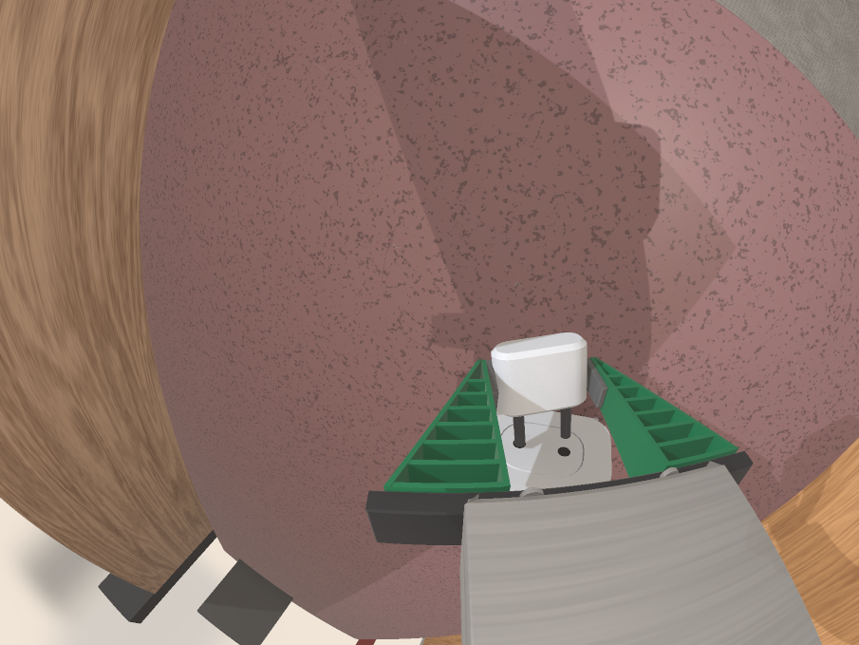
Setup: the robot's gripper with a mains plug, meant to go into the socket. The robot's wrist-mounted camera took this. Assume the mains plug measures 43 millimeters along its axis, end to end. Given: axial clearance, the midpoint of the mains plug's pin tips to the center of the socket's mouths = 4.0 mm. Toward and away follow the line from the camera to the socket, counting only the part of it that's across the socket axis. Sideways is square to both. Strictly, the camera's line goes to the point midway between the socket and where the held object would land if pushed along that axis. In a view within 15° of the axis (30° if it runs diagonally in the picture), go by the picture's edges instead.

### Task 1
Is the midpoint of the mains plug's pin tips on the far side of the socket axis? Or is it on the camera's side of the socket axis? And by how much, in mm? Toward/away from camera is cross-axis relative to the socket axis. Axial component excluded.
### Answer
0.2 mm to the far side
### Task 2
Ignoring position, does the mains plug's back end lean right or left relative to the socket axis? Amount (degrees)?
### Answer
12° left
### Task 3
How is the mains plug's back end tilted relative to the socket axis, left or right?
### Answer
Left
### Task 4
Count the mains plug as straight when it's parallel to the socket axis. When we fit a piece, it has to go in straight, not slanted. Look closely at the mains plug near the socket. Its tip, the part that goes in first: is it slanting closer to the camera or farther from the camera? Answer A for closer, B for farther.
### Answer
A
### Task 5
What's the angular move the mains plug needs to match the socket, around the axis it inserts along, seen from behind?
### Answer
19 degrees clockwise
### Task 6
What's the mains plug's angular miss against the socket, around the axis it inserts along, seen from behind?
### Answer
19 degrees counterclockwise
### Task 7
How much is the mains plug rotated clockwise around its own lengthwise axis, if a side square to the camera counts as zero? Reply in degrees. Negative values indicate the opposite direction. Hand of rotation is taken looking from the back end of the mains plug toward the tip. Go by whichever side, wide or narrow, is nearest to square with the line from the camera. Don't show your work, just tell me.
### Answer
-12
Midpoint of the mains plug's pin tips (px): (543, 440)
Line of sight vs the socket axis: 45°
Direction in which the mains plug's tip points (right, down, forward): [0.15, 0.95, 0.27]
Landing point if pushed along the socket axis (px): (541, 447)
